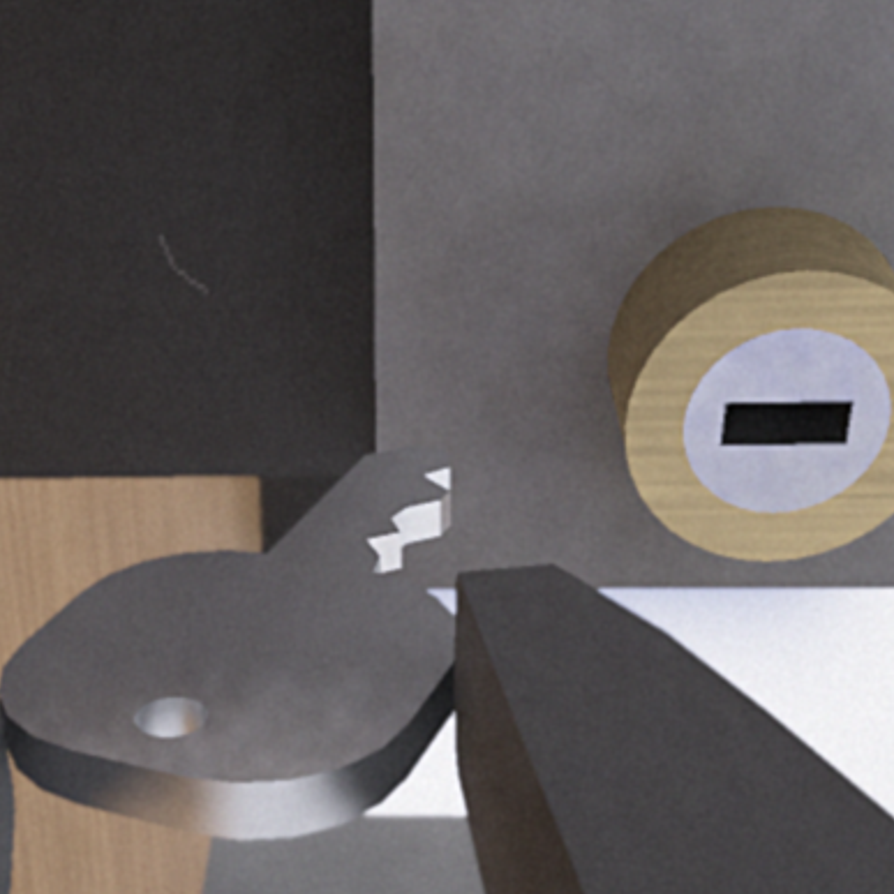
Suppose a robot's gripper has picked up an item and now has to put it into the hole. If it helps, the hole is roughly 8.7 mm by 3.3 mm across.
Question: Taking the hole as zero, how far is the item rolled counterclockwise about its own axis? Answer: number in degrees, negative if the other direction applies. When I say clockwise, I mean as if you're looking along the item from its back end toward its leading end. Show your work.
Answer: Across its leading end, its midline runs from x=416, y=461 to x=447, y=465
Matched to the hole, that would run from x=416, y=460 to x=447, y=465
So it's rolled about 1° counterclockwise
Answer: 1
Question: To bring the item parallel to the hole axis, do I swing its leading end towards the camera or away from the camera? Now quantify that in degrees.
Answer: Towards, 7°
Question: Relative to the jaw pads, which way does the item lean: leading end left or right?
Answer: Right
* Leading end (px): x=431, y=463
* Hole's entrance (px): x=785, y=423
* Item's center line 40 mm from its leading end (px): x=169, y=748
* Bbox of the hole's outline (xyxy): [719, 400, 853, 445]
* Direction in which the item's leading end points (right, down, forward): [0.45, -0.50, 0.74]
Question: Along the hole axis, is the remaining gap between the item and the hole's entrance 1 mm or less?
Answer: Yes
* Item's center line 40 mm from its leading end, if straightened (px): x=437, y=797
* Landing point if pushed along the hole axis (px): x=431, y=459
